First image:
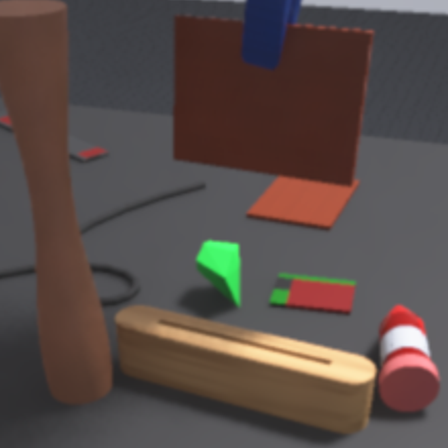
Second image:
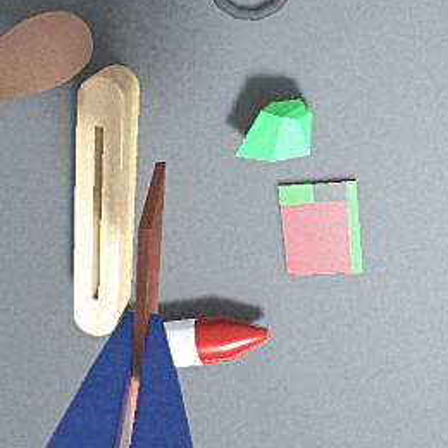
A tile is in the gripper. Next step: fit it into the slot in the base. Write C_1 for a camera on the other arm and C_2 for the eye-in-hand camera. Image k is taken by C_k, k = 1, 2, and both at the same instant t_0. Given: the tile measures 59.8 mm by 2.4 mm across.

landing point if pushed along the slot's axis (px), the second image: [185, 210]
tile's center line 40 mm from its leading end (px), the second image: [138, 359]
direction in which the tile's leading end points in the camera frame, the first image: [-0.05, 0.85, 0.52]
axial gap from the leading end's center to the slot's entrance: 44.4 mm
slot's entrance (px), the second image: [97, 216]
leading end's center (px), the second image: [155, 272]
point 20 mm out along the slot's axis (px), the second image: [77, 241]
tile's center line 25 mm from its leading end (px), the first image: [265, 86]
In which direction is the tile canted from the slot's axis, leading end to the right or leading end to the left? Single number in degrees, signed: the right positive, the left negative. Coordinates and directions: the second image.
-8
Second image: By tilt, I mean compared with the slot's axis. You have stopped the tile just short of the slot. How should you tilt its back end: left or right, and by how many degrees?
Left, 8°
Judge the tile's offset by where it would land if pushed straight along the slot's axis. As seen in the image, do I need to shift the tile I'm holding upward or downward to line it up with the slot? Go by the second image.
downward
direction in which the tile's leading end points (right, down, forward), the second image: [0.11, -0.32, 0.94]
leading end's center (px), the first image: [259, 172]
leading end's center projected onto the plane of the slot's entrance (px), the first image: [256, 296]
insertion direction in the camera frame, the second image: [0.24, -0.31, 0.92]
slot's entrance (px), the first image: [241, 341]
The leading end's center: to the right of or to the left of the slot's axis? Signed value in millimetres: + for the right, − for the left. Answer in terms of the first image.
+4.9
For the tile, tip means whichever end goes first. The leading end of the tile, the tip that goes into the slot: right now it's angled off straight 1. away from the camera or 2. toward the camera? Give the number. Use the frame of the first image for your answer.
2
